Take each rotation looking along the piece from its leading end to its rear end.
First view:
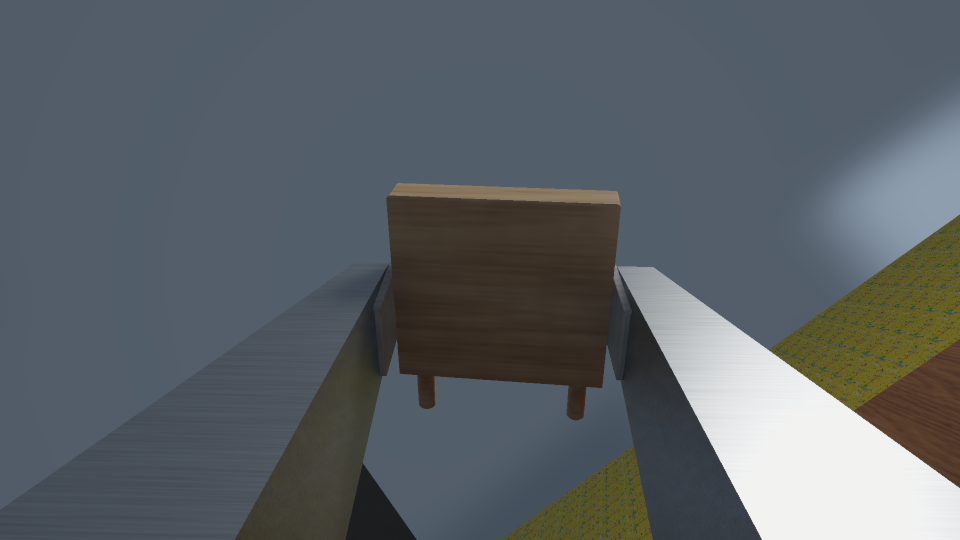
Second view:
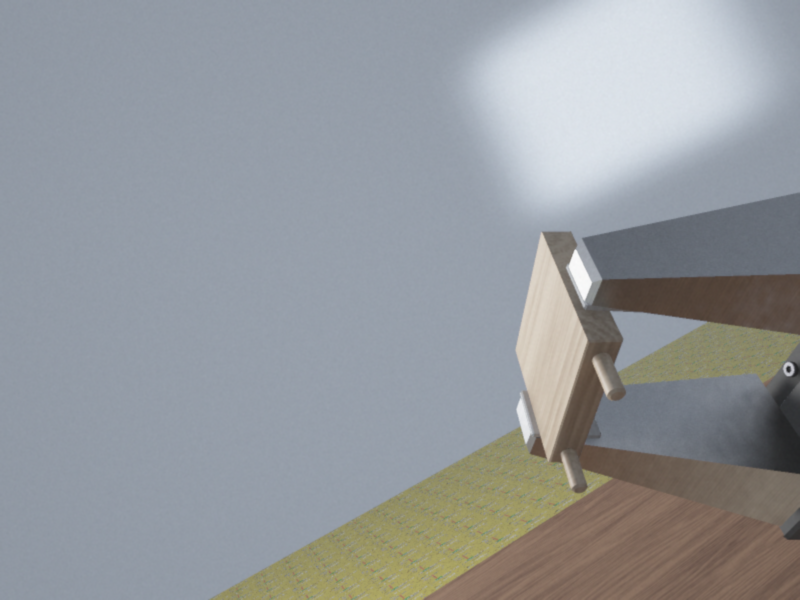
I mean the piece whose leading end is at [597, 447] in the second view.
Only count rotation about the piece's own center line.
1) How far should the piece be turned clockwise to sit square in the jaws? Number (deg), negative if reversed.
+5
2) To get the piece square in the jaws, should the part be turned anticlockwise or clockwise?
clockwise
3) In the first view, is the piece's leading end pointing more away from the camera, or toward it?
away
